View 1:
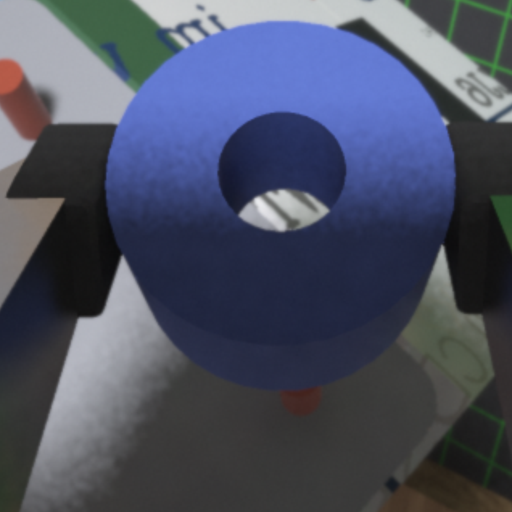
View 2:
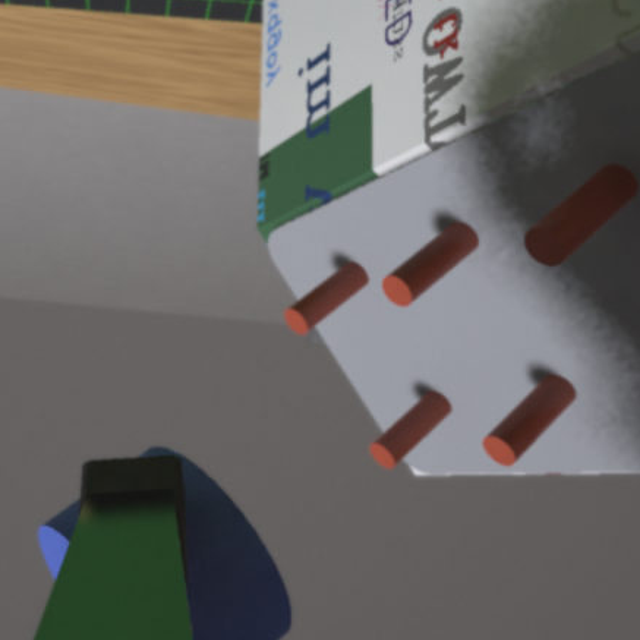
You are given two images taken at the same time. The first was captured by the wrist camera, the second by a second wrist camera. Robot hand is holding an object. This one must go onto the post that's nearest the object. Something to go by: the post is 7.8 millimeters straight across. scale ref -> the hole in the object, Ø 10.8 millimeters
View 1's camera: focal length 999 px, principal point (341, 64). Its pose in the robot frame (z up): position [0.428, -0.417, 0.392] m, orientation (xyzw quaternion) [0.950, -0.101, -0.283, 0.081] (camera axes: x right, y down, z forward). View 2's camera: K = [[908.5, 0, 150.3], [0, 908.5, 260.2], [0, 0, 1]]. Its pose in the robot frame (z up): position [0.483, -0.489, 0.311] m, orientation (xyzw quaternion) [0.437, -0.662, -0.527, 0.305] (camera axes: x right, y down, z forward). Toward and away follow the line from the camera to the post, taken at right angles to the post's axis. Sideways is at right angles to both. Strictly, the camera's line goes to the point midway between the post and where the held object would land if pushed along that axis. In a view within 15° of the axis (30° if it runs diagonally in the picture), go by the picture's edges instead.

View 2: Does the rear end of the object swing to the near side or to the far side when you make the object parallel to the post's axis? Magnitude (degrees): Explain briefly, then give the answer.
If it were straight, the object would be seen about 71° from end-on
It's seen about 71° from end-on
Its rear end leans 71 - 71 = 0°
Answer: 0 deg
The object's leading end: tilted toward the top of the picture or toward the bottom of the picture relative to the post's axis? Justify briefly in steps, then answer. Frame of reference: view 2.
Leading end at (214, 539)
10 mm back along its center line: (156, 585)
If it were straight, that would be at (158, 588)
The difference has a component of 3.4 px toward the top of the picture
At about 8.07 px/mm, that's 3.4 / 8.07 = 0.4 mm
Its rear end leans asin(0.4 / 10) = 2° that way, so its leading end points toward the bottom of the picture
Answer: Down
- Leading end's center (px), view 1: (285, 240)
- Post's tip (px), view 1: (298, 373)
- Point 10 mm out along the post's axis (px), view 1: (297, 363)
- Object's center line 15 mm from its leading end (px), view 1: (282, 183)
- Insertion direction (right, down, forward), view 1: [-0.02, 0.45, 0.89]
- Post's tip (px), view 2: (544, 247)
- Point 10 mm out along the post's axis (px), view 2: (511, 276)
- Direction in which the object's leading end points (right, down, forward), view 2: [0.77, -0.47, 0.43]
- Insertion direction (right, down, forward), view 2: [0.75, -0.50, 0.44]
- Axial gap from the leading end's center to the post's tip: 79.7 mm
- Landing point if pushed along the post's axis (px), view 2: (545, 246)
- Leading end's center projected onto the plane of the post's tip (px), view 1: (300, 374)
